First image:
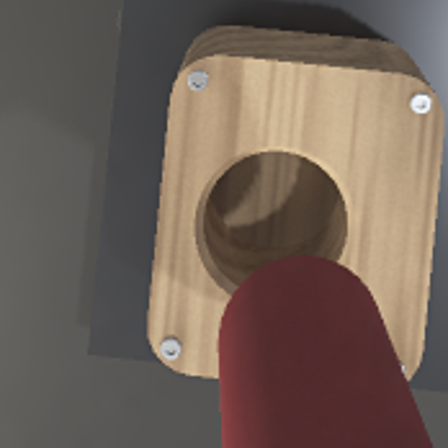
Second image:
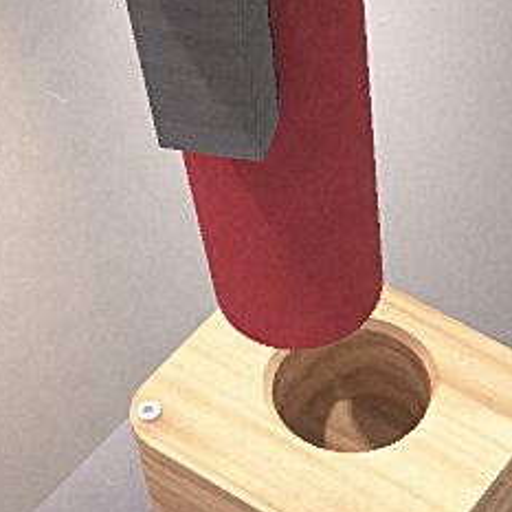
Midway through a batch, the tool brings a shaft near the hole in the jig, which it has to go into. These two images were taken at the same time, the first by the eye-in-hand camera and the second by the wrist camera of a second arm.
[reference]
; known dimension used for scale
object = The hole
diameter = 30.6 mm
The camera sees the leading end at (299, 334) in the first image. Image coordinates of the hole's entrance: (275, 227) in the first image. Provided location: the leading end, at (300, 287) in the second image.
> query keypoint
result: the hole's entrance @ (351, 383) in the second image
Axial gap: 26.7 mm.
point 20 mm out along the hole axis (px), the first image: (276, 274)
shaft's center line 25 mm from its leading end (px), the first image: (319, 427)
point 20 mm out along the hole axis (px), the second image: (349, 312)
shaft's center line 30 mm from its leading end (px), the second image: (281, 165)
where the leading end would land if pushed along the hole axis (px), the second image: (307, 383)
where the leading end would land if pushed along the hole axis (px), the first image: (296, 262)

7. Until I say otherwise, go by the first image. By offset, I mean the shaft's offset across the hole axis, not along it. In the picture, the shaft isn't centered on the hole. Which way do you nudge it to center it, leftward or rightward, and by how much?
Leftward, 4.0 mm

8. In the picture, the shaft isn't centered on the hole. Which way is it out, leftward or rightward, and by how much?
Rightward, 4.0 mm

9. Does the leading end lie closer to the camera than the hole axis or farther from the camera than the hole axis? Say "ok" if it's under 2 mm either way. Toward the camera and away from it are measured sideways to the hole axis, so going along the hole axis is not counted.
farther

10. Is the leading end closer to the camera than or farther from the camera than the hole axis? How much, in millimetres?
farther, 7.4 mm

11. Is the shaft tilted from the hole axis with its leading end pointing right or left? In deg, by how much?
left, 5.0°

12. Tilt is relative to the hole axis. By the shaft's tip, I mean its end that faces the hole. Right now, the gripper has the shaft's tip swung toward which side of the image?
Left

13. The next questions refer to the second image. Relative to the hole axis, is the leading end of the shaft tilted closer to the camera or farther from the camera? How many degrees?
farther, 4.3°

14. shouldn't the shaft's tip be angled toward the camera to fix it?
yes

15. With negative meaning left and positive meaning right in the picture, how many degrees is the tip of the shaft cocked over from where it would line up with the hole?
2.6°

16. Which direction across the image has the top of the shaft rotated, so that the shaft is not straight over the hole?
Left
